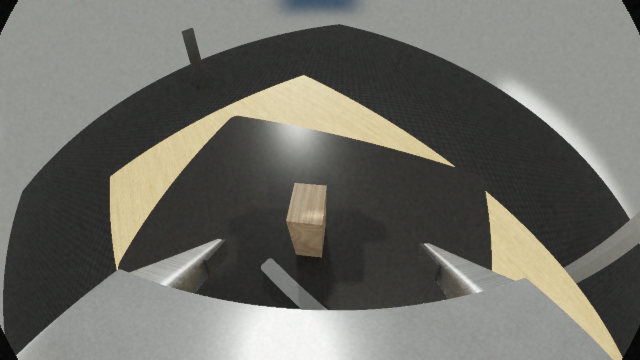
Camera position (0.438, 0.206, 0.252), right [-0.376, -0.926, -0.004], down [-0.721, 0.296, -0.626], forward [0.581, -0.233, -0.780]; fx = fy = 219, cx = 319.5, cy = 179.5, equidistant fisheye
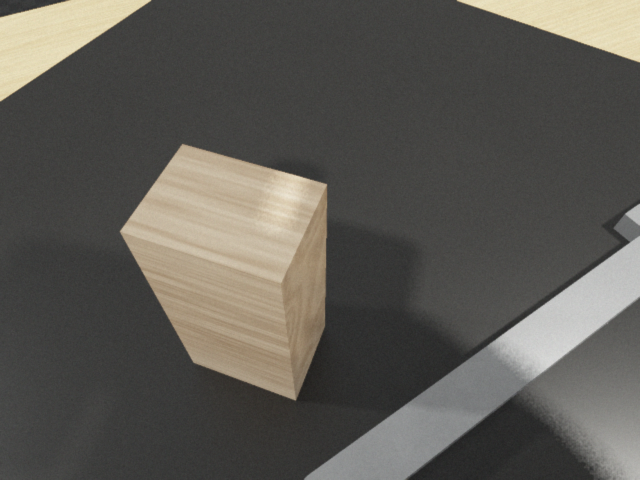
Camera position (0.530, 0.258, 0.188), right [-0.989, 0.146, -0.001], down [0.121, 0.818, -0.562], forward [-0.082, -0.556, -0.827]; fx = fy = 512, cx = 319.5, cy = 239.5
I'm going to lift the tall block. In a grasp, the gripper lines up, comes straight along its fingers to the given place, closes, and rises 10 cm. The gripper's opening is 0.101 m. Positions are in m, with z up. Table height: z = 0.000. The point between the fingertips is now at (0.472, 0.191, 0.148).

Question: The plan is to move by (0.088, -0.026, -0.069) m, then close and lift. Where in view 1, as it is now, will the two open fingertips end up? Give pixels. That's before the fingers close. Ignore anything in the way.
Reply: (262, 187) and (363, 189)

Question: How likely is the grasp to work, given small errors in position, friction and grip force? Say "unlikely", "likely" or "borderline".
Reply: likely
